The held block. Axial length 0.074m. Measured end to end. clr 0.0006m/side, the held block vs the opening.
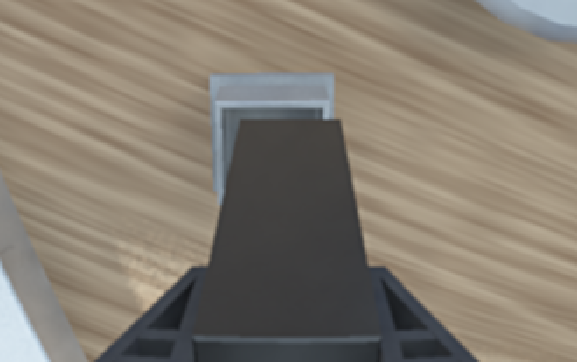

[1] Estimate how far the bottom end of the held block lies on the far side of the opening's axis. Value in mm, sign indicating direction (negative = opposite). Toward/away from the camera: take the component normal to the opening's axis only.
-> -0.6

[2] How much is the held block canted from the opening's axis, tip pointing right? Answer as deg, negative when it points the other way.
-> 1.7

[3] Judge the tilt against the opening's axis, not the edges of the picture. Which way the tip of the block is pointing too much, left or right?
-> It points too much to the right.

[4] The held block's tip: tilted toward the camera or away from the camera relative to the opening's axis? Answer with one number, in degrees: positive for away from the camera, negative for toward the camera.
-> 0.0

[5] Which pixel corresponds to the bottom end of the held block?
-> (290, 164)

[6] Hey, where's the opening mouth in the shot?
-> (272, 155)

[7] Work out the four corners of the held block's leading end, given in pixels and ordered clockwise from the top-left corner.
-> (240, 117), (340, 117), (338, 209), (242, 209)

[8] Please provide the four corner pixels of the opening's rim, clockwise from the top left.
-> (221, 107), (323, 107), (321, 200), (223, 201)

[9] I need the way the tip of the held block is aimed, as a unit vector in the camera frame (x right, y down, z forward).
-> [0.00, -0.21, 0.98]

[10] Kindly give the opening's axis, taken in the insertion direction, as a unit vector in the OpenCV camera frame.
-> [-0.03, -0.21, 0.98]

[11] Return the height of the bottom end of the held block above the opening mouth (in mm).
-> 7.1 mm

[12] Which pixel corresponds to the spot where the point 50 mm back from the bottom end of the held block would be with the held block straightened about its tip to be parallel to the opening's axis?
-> (299, 297)

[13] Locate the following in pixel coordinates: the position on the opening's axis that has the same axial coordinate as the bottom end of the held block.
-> (272, 168)

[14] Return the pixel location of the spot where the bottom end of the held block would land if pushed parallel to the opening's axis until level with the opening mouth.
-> (289, 152)
